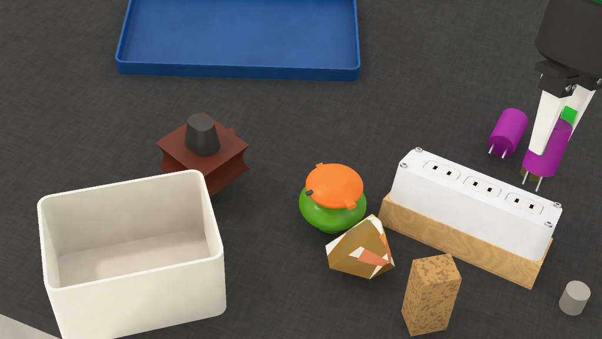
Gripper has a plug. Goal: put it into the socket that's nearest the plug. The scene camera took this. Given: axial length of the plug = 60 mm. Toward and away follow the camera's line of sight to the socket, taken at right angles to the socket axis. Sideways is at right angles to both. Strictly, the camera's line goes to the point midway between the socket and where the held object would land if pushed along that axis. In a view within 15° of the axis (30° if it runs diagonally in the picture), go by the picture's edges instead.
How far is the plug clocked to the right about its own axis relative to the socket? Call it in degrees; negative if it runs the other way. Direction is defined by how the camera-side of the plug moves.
-17

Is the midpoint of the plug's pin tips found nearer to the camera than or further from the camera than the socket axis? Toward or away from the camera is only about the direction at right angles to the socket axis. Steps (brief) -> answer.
Tip at (531, 187), socket at (524, 203)
Gap along the axis ≈ 13.1 mm
Pushed straight in, it lands at (525, 200)
Its miss has a component of 3.5 px further from the camera
Scale that way ≈ 0.52 px/mm
Offset = 3.5 / 0.52 = 6.7 mm
Answer: further

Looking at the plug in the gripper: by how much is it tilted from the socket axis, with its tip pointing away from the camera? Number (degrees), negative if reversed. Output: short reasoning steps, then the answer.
If it were straight, the plug would be seen about 65° from end-on
It's seen about 65° from end-on
Its tail end leans 65 - 65 = 0°
Answer: 0

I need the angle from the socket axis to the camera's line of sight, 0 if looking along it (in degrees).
64

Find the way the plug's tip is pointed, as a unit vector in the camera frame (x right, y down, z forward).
[-0.20, 0.86, 0.48]
